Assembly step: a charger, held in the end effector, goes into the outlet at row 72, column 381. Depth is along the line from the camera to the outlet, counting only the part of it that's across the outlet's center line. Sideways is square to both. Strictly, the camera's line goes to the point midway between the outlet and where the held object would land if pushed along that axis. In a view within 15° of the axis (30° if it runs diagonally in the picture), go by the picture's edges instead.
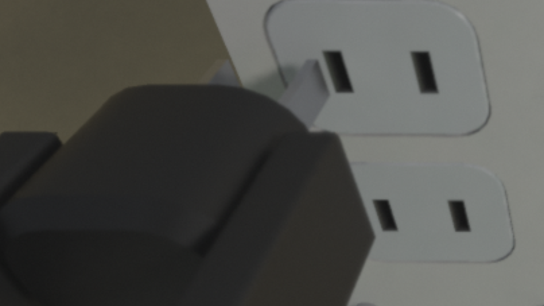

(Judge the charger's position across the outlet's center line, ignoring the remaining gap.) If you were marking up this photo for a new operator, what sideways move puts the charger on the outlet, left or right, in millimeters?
Right, 12 mm
